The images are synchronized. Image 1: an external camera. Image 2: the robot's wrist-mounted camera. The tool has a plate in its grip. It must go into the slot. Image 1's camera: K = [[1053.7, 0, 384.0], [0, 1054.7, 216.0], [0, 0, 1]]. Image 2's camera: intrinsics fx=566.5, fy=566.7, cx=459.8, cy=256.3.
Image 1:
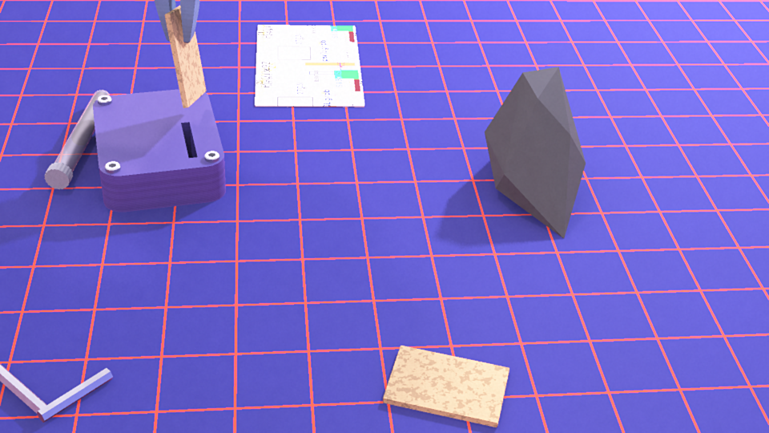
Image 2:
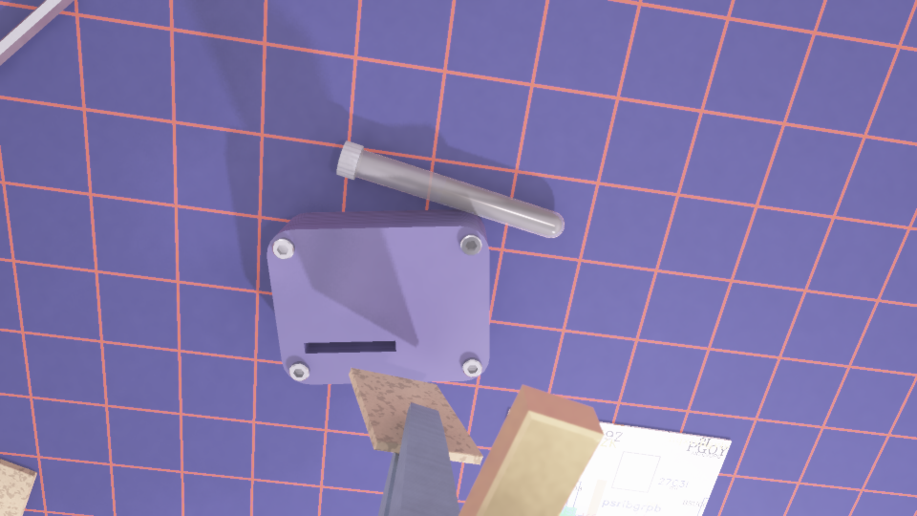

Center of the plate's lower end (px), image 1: (195, 99)
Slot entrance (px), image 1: (189, 139)
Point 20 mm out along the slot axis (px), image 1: (186, 99)
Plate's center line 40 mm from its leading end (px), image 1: (177, 8)
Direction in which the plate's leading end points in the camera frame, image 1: [0.12, 0.93, 0.35]
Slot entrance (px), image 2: (350, 347)
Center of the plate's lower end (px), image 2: (393, 379)
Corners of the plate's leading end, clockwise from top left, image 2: (350, 367), (436, 383), (433, 390), (348, 374)
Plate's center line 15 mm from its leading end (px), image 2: (405, 402)
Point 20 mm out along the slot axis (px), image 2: (338, 382)
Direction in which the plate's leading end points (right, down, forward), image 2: [-0.32, -0.23, 0.92]
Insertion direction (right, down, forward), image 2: [-0.02, -0.34, 0.94]
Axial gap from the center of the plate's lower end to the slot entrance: 11.2 mm
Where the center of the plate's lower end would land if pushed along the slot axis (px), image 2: (396, 360)
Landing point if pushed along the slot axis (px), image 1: (196, 121)
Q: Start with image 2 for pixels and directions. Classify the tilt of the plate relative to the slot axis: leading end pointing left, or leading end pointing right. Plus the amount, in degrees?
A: Left, 16°
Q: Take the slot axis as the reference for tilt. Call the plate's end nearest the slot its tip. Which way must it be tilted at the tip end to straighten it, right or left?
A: right
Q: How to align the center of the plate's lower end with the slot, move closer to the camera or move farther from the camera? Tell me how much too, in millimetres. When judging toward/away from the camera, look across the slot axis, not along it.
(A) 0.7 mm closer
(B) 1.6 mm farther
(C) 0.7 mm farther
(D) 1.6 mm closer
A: A
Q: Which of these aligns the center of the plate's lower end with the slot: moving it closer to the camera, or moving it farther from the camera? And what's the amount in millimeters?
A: Closer, 0.7 mm
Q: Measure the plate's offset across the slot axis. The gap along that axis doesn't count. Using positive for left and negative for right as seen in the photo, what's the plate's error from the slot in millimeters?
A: -15.2 mm
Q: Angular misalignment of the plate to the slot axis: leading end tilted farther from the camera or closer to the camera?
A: Farther
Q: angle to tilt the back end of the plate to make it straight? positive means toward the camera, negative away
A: -11°
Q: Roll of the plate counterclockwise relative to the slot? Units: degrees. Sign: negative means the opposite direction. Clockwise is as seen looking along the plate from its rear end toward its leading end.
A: -22
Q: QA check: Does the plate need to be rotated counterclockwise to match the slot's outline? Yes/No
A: Yes
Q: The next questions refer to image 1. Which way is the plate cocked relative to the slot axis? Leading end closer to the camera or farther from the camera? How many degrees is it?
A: Closer, 18°
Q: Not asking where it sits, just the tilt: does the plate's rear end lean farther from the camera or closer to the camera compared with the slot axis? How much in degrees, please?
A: Farther, 18°
